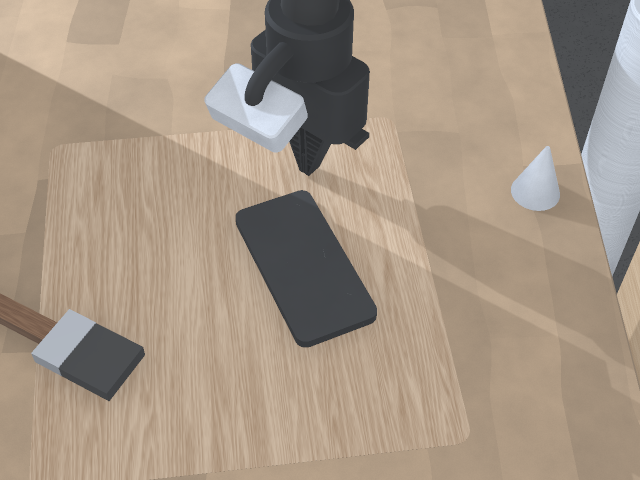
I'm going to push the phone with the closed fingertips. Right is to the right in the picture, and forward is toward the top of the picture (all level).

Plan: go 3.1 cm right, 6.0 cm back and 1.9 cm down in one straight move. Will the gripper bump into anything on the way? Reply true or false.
true
